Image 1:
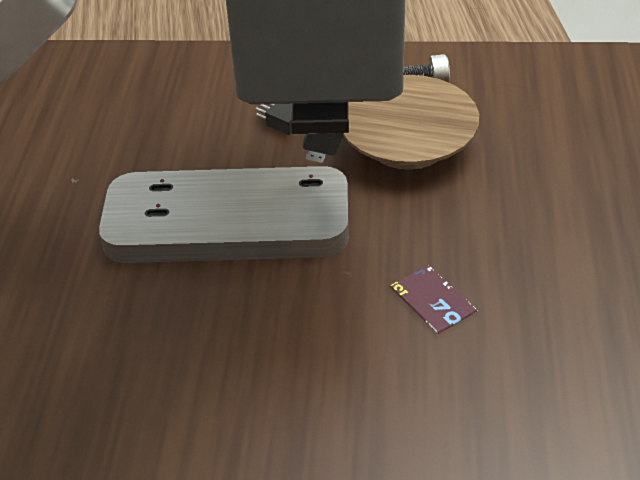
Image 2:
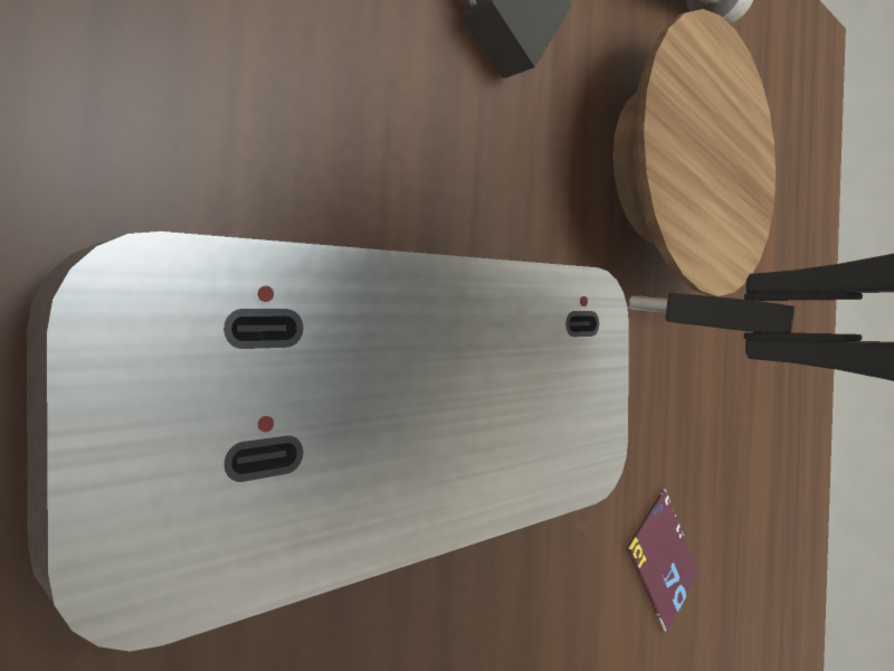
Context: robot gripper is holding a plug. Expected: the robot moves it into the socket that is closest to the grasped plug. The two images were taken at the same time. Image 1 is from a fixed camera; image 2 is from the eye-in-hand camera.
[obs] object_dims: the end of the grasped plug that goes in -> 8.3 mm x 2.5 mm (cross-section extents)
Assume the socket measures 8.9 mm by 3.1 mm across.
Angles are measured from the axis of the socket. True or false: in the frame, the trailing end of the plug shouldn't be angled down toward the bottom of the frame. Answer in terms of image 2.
True
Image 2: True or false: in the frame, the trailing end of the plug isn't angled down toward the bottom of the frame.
False
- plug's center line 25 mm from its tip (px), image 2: (787, 318)
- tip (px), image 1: (314, 159)
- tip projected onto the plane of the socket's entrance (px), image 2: (588, 302)
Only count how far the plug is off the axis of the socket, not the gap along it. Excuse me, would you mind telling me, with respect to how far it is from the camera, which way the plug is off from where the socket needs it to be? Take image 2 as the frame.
Too far from the camera
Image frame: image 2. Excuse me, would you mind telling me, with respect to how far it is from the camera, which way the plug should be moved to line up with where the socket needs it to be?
Nearer the camera
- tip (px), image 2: (634, 302)
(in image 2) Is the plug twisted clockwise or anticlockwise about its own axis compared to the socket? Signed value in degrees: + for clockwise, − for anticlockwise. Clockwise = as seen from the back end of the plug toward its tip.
0
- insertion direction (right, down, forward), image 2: [-0.67, -0.01, 0.75]
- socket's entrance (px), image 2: (582, 323)
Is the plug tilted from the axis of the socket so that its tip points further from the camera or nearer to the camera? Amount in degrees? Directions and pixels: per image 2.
nearer, 19°
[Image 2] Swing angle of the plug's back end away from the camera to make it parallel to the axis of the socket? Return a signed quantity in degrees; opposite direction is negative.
-19
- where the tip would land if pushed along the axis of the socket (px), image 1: (315, 176)
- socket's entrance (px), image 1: (310, 182)
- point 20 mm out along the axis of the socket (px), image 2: (680, 325)
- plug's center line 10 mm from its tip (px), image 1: (320, 144)
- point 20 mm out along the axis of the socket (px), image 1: (308, 147)
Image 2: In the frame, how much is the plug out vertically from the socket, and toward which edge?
4 mm, toward the top edge
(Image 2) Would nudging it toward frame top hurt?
Yes
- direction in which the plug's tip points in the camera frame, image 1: [-0.28, 0.60, 0.75]
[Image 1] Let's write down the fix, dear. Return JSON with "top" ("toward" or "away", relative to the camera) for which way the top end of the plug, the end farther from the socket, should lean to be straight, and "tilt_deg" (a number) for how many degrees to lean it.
{"top": "away", "tilt_deg": 8}
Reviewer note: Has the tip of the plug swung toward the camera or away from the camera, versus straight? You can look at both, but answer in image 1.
The tip has swung 8° away from the camera.
